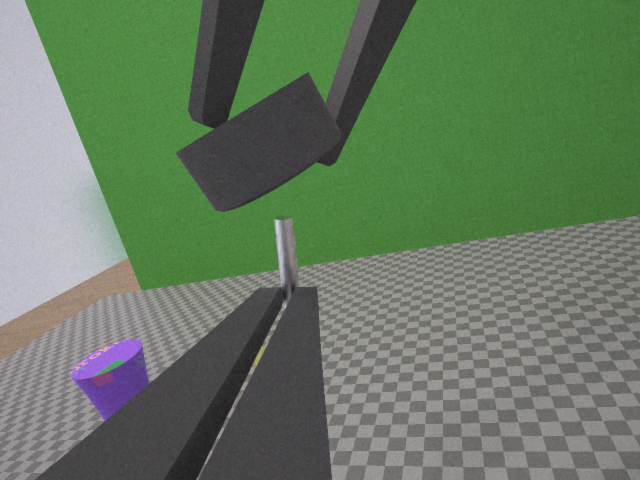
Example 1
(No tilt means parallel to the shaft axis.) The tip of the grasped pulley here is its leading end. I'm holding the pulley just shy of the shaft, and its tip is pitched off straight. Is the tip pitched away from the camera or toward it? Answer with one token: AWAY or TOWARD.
AWAY
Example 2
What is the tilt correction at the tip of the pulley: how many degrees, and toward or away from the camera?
2° toward the camera
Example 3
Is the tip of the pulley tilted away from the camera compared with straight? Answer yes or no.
yes
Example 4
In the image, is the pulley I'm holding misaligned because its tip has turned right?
Yes
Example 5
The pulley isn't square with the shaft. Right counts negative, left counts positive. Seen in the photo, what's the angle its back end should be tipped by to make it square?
-26°
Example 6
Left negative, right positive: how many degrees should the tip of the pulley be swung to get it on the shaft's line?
-26°
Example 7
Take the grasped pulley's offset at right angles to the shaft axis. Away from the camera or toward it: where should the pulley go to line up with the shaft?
Away from it
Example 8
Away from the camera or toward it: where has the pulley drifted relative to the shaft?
Toward it
